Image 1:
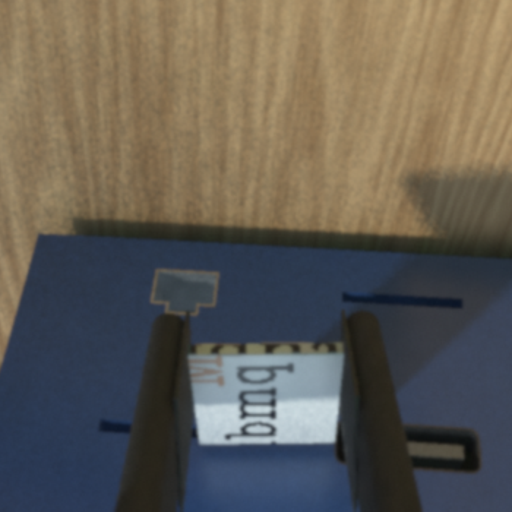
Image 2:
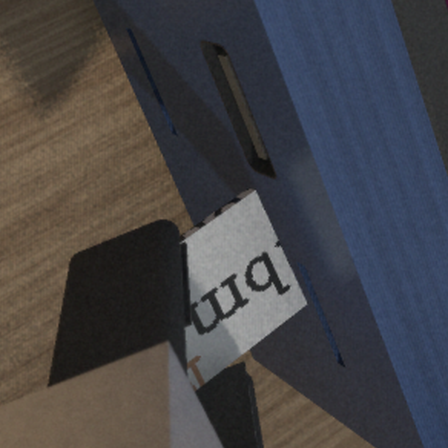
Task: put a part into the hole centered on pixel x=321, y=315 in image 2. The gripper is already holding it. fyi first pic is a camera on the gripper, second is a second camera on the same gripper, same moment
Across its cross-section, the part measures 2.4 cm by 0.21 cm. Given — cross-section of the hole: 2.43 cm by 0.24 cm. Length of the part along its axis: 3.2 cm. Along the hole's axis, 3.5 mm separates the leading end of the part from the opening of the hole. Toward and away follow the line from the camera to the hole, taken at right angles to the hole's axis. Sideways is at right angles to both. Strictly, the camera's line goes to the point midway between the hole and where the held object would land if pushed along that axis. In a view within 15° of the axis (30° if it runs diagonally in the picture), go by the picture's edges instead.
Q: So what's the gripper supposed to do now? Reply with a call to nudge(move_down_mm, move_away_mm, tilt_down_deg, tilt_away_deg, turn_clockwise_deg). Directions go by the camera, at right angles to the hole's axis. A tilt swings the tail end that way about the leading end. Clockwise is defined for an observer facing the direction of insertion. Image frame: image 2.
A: nudge(14.0, 13.2, 0, 0, 5)
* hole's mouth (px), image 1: (164, 429)
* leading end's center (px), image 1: (267, 438)
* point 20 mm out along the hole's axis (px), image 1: (154, 377)
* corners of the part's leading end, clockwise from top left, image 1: (200, 433), (333, 431), (334, 443), (199, 444)
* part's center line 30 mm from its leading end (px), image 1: (265, 355)
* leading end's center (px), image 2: (279, 246)
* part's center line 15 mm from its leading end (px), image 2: (212, 295)
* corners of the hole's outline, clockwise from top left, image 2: (296, 261), (304, 265), (346, 368), (337, 362)
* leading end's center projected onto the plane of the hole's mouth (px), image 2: (294, 235)
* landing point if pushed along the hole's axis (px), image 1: (267, 446)
